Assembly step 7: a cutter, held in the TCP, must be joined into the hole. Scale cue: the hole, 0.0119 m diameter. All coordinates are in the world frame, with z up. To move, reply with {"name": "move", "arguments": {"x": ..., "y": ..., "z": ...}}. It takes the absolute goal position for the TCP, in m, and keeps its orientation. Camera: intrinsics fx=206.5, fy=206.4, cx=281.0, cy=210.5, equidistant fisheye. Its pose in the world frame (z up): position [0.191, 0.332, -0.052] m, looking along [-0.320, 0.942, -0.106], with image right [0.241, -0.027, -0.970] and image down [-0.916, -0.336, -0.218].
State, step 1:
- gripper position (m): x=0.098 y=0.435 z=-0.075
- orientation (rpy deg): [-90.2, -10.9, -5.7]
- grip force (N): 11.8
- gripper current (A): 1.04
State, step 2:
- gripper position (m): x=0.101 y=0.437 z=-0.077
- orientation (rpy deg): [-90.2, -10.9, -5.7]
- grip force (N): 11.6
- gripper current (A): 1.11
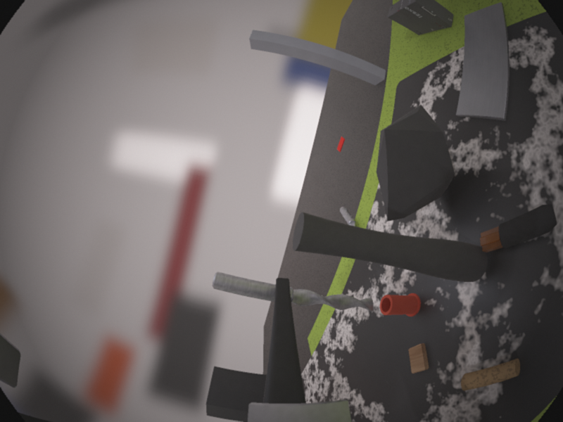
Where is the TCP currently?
x=0.101 y=0.437 z=-0.077

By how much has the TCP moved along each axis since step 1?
x=0.003 y=0.002 z=-0.002
